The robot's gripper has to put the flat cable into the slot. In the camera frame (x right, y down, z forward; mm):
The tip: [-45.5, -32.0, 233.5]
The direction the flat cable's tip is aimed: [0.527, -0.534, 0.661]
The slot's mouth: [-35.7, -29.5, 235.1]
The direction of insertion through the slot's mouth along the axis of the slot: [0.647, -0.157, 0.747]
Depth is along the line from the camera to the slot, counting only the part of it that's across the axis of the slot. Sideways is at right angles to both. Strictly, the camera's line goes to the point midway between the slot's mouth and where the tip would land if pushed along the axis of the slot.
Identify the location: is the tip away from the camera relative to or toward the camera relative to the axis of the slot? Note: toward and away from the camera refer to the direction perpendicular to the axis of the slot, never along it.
away
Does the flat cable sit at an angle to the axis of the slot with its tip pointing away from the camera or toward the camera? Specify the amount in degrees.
away, 3°
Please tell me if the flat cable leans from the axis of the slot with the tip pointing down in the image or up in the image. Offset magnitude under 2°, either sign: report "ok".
up
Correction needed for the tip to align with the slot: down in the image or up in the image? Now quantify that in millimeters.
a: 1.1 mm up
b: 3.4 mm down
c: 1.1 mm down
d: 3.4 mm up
b
